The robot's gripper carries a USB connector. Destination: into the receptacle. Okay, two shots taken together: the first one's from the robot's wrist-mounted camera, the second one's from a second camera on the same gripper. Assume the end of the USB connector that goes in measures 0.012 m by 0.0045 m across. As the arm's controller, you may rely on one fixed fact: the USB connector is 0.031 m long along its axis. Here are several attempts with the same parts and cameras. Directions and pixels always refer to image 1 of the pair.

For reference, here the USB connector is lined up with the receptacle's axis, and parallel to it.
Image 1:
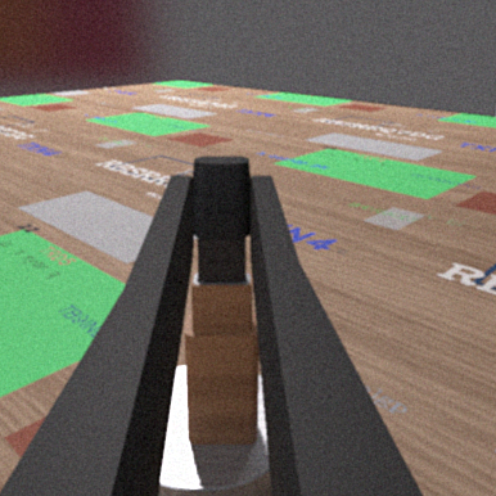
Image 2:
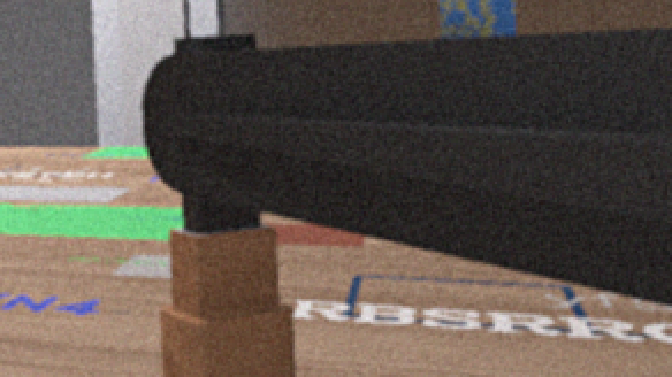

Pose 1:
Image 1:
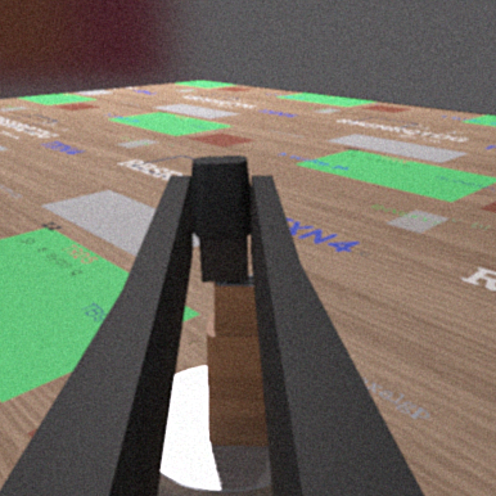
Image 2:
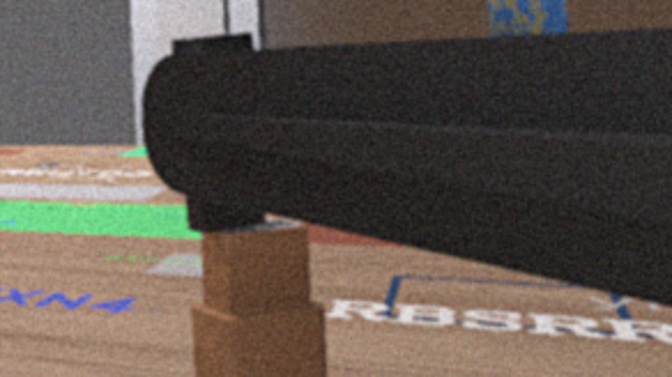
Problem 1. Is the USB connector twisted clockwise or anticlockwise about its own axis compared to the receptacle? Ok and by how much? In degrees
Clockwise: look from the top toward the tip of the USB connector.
Anticlockwise, 2 degrees
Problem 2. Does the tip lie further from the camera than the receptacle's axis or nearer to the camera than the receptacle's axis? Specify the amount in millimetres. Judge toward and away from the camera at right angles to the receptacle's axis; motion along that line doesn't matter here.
Further, 0.2 mm
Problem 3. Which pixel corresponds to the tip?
x=225, y=278
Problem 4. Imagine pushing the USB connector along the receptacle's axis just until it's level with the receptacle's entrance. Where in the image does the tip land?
x=225, y=279
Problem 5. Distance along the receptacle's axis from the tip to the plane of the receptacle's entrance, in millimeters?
0.4 mm

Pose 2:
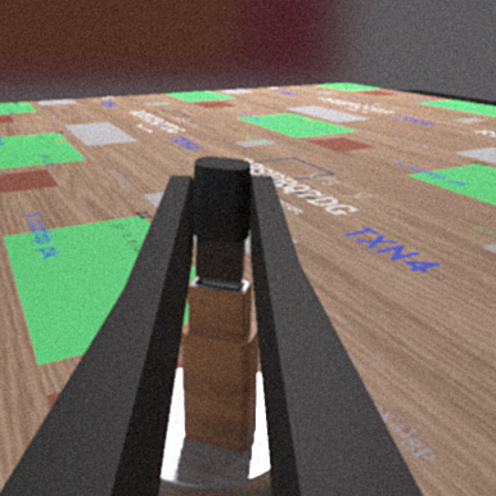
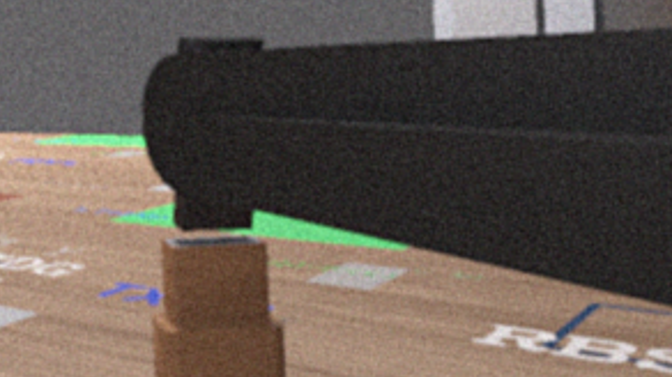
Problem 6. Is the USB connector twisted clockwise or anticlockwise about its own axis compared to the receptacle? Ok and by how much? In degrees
Anticlockwise, 7 degrees
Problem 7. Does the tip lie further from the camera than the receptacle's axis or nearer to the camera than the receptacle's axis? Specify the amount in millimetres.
0.0 mm
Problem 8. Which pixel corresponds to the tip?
x=220, y=275
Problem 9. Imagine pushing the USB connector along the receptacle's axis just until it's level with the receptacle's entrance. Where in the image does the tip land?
x=220, y=283
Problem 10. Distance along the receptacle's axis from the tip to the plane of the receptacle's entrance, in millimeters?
2.2 mm

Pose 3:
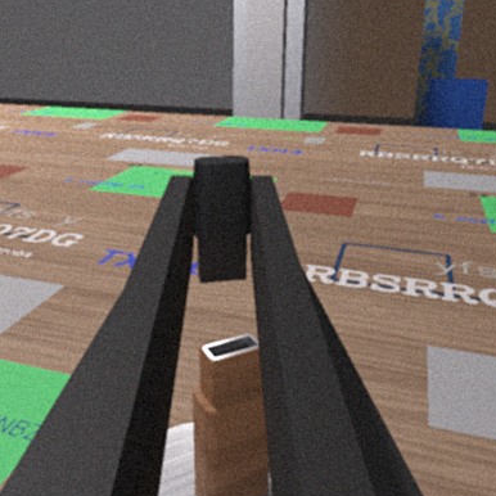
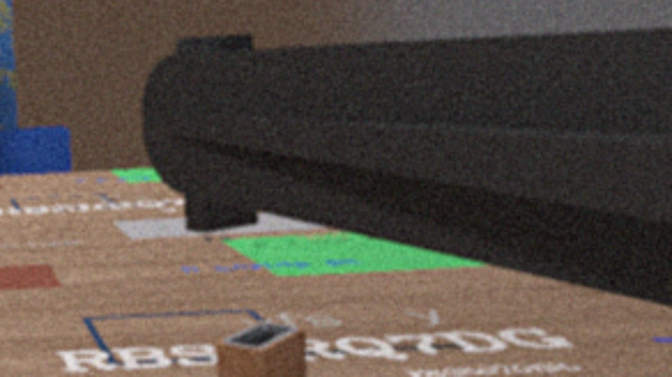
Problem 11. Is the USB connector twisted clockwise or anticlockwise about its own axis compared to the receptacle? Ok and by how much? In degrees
Clockwise, 16 degrees
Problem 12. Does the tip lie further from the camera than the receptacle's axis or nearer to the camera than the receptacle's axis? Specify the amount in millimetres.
Further, 5.4 mm
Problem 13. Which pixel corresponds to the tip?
x=222, y=278
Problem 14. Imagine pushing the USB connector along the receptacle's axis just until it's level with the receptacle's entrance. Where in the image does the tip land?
x=222, y=335
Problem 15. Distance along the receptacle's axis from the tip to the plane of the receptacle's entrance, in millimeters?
16.6 mm

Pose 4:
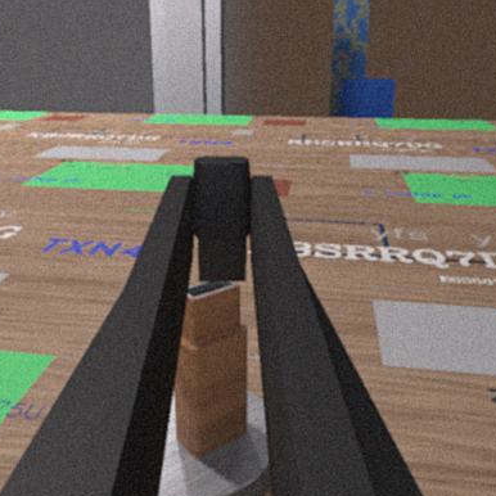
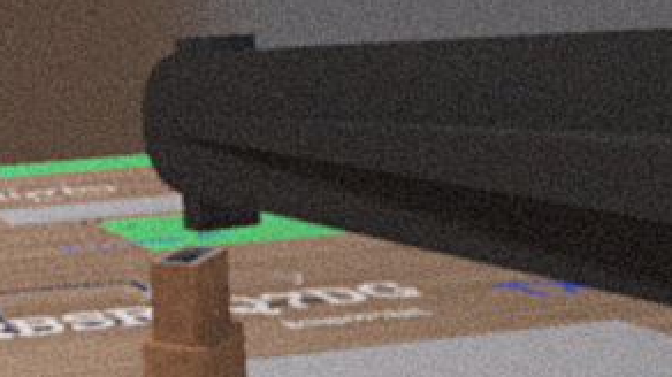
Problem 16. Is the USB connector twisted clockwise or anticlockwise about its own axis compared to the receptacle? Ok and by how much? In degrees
Clockwise, 32 degrees
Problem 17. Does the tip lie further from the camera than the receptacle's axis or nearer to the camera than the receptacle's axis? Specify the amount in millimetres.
Nearer, 4.7 mm
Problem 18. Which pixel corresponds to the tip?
x=222, y=278
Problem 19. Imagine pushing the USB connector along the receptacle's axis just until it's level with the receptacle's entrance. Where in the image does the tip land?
x=222, y=295
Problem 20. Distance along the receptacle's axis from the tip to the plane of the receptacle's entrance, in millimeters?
4.8 mm

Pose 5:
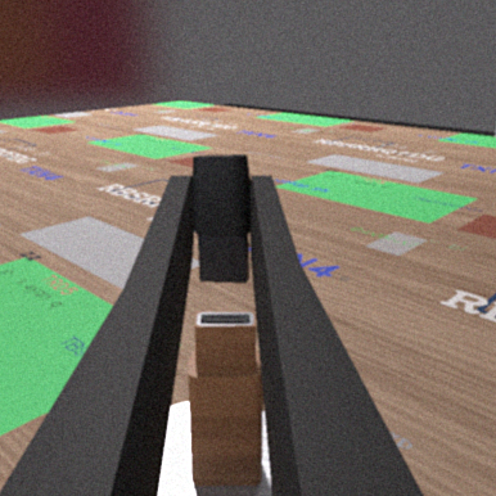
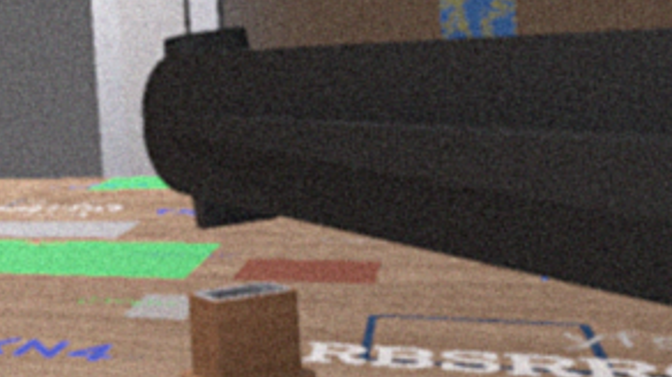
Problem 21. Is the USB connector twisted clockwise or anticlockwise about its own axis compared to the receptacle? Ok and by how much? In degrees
Clockwise, 13 degrees
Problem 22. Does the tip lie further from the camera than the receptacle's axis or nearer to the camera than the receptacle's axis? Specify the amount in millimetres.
Nearer, 0.1 mm
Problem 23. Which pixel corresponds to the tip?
x=224, y=280
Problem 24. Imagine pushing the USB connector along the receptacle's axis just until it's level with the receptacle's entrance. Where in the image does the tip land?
x=225, y=319
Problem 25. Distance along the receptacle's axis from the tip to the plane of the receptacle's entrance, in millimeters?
10.7 mm
